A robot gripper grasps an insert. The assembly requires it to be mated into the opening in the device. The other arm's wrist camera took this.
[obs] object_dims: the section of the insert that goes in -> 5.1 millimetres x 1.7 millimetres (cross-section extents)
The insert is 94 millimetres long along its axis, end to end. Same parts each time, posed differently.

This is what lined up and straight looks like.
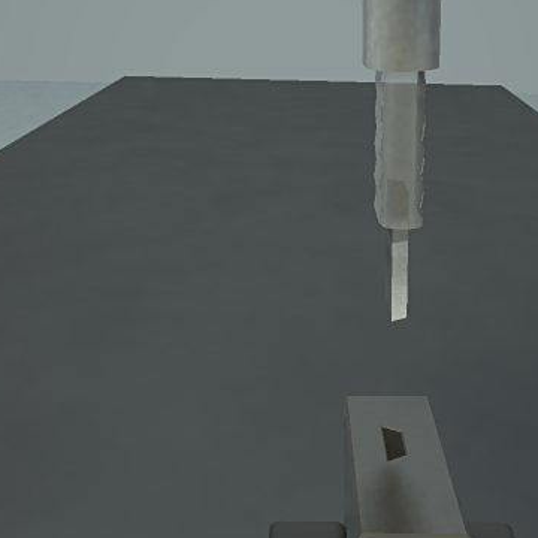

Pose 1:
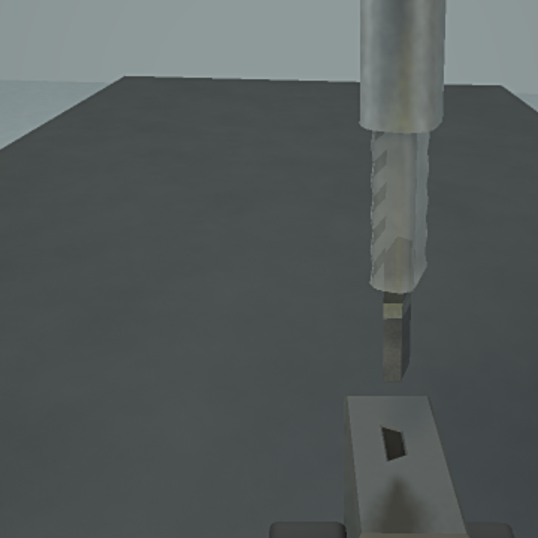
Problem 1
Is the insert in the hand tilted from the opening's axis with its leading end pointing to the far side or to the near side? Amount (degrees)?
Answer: 0°
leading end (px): (397, 371)
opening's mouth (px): (394, 442)
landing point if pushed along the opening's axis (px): (395, 464)
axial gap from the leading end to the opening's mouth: 11.3 mm

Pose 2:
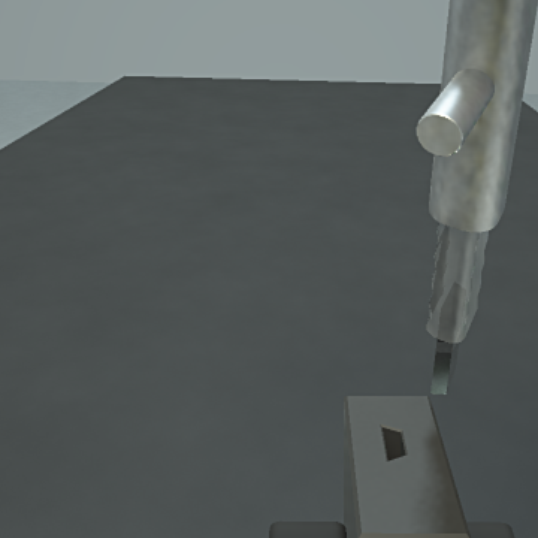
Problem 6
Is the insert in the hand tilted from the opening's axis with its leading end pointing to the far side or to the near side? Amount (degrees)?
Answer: far side, 15°
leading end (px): (443, 381)
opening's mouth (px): (394, 442)
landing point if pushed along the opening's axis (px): (443, 393)
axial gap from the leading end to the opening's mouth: 1.6 mm

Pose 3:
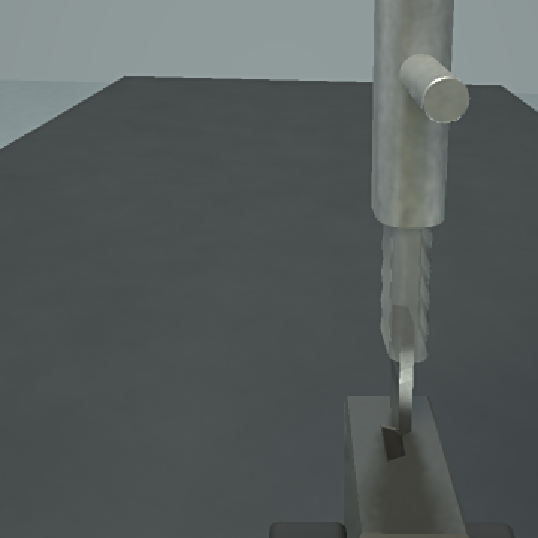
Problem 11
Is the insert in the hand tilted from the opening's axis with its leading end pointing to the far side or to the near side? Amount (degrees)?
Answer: far side, 3°
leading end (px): (400, 421)
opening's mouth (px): (394, 442)
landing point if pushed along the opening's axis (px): (400, 423)
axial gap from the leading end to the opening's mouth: 0.3 mm

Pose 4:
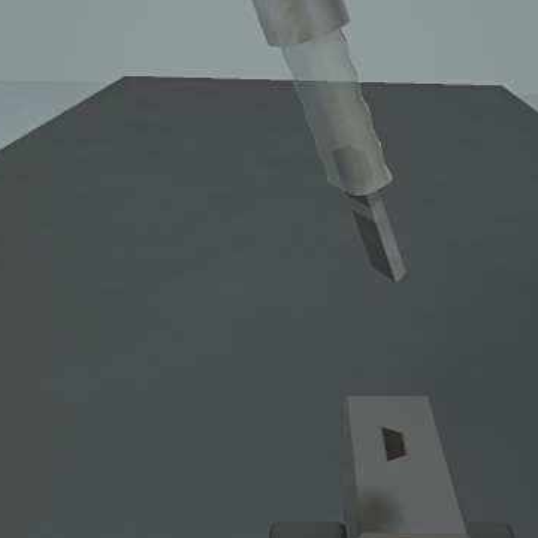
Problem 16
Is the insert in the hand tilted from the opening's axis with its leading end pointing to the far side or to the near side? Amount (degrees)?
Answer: far side, 6°
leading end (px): (390, 271)
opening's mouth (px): (394, 442)
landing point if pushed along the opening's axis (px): (388, 450)
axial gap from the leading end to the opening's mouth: 21.5 mm
